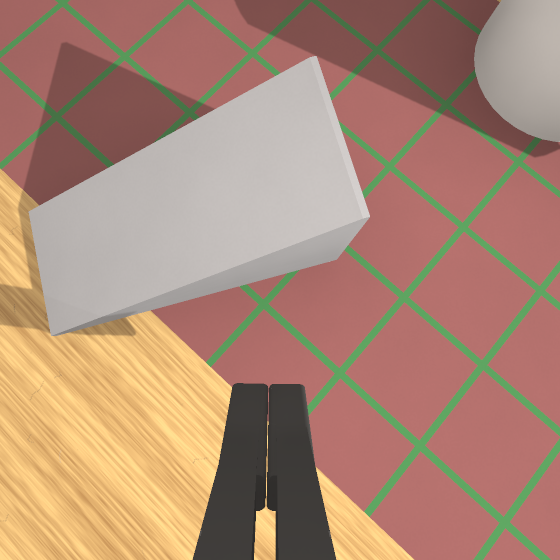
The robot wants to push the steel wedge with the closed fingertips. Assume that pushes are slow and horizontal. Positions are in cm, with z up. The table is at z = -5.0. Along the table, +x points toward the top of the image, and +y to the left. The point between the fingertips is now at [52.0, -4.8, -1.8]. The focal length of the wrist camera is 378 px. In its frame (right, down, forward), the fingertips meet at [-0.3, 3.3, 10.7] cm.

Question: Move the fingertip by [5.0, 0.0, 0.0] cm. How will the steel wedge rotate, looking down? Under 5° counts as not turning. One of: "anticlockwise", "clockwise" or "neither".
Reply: anticlockwise
